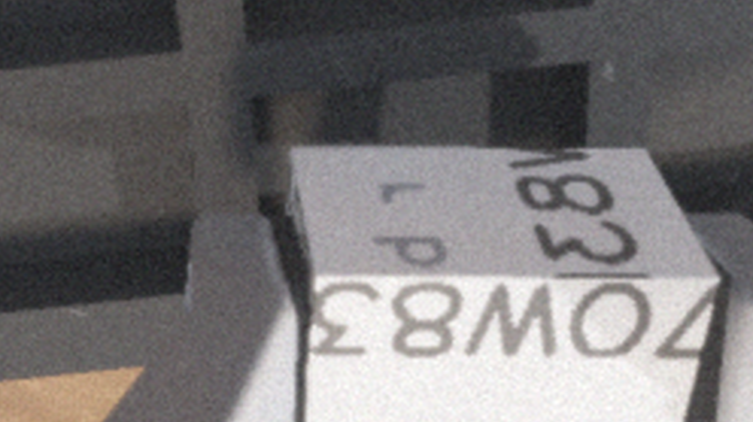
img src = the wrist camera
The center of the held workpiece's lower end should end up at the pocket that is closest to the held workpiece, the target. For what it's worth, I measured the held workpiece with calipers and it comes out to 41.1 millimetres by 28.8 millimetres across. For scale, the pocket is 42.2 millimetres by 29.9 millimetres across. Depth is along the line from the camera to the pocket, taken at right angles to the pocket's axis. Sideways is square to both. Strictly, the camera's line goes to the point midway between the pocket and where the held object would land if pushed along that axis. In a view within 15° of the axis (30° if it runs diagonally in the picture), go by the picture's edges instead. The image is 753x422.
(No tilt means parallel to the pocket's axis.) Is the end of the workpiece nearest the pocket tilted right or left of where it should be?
right
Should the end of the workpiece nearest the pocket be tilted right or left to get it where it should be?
left
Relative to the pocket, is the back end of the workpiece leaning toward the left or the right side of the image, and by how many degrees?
Toward the left side, 2 degrees
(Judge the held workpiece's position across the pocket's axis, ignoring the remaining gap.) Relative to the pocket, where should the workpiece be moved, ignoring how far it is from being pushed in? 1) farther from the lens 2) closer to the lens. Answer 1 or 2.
2
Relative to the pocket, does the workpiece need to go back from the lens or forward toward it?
Forward toward the lens, 1 mm.
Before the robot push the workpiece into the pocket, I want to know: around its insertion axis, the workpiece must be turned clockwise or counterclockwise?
Counterclockwise
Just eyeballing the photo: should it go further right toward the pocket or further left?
It should go further left.
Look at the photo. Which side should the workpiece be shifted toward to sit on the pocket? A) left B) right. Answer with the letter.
A
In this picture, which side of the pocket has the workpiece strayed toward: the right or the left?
It has strayed toward the right.
